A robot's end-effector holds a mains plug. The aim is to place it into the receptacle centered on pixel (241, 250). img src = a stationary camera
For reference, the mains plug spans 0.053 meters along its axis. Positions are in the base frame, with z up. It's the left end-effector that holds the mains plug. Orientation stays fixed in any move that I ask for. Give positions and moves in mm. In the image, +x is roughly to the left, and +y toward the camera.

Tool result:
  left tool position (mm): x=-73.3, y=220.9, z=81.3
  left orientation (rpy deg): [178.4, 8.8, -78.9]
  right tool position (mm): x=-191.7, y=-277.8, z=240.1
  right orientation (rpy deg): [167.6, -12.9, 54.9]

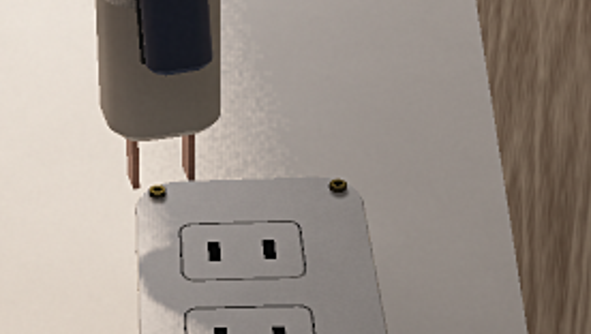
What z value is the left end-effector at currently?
81.3
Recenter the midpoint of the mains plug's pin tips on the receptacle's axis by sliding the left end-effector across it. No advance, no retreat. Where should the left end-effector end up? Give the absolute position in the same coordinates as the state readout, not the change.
x=-91.6, y=220.2, z=81.3
